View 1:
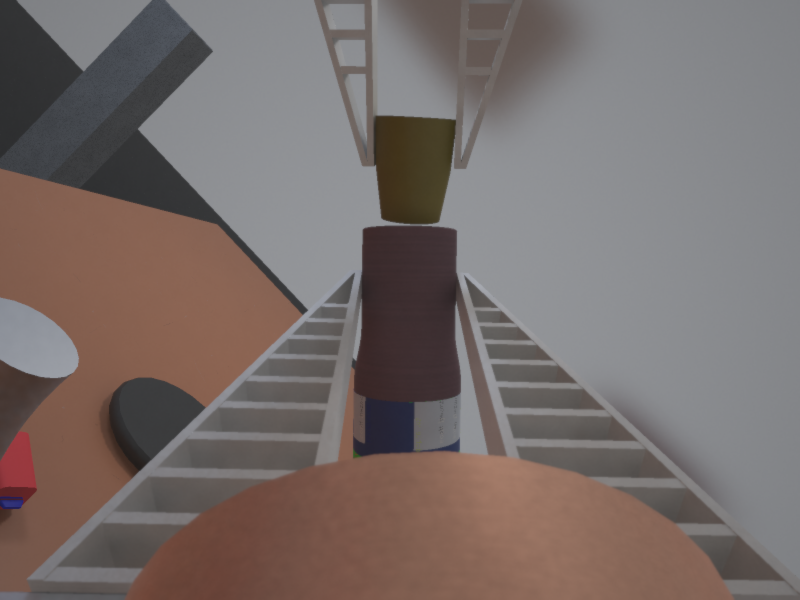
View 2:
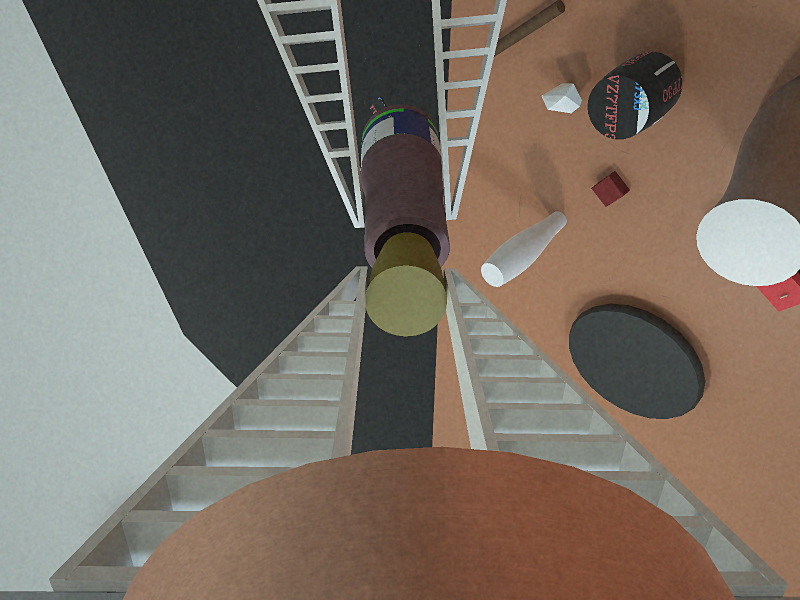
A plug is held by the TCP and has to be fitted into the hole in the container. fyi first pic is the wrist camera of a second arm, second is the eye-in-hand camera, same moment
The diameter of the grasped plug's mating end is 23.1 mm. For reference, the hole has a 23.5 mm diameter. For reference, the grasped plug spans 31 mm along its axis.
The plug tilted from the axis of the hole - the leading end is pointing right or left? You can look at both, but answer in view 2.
right

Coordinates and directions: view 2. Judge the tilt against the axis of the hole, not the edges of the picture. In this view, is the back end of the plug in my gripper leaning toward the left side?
Yes

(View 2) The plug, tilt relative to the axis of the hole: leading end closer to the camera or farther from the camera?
farther

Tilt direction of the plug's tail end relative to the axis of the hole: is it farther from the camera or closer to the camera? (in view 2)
closer

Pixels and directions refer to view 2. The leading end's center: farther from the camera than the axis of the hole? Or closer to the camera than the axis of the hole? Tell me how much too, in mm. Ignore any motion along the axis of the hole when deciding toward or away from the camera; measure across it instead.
0 mm
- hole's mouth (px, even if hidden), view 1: x=409, y=229
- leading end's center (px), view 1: x=410, y=219
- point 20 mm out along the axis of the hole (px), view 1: x=410, y=165
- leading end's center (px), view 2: x=407, y=257
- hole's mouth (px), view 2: x=407, y=250
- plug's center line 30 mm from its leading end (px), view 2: x=405, y=301
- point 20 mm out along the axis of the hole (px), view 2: x=410, y=290
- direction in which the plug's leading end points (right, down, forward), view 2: [0.03, -0.51, 0.86]
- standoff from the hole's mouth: 3 mm
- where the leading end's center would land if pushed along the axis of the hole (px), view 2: x=407, y=250
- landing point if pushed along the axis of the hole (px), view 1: x=410, y=229
